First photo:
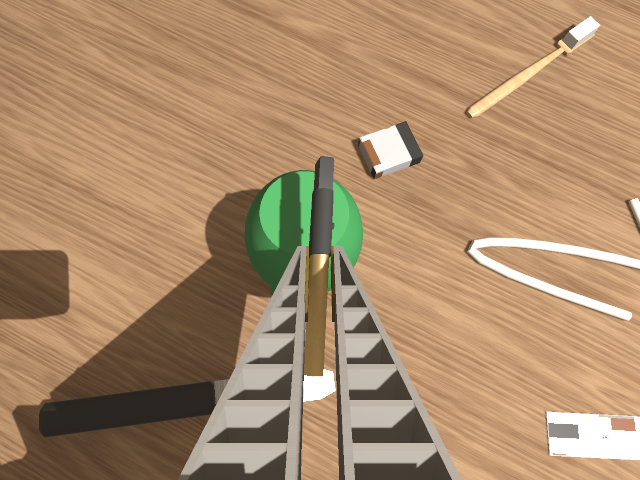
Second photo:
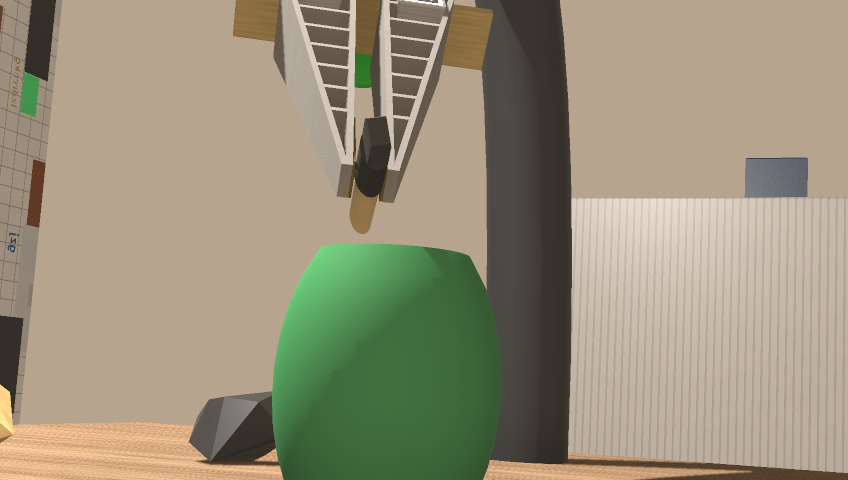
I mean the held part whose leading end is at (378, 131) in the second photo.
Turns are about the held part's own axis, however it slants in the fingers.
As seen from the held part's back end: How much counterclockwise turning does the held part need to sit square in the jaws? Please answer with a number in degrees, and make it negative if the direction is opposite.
+13.8
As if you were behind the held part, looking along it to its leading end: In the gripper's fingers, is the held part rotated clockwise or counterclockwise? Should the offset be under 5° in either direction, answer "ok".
clockwise
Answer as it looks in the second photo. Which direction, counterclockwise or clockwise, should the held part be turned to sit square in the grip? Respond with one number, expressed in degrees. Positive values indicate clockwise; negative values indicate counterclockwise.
+13.8
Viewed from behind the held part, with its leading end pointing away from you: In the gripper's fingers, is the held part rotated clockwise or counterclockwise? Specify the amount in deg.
clockwise, 13.8°
